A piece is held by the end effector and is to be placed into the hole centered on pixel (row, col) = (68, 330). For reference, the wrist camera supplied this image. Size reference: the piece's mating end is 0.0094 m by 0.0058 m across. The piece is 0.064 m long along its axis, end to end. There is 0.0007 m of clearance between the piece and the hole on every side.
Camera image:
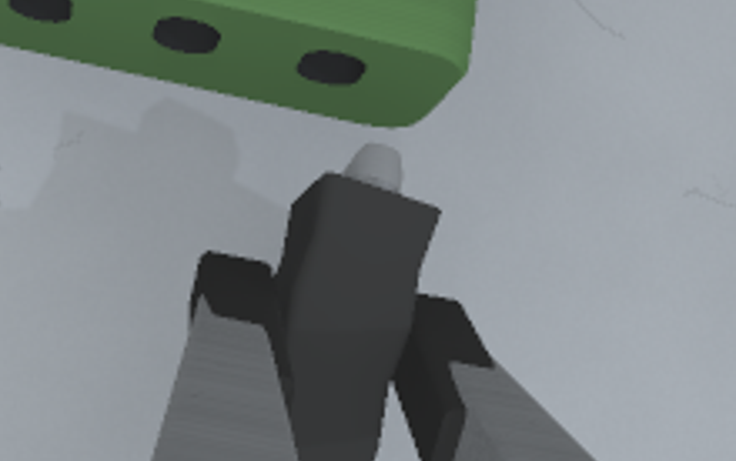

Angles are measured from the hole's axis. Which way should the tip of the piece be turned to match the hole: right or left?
Left

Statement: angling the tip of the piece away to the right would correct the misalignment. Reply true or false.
false

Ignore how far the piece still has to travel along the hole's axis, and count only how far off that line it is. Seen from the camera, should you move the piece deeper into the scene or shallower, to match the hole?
Shallower

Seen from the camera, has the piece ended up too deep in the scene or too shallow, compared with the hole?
Too deep

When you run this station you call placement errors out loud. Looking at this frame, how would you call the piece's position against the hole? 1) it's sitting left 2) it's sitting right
2

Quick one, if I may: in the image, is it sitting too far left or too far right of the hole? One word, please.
right
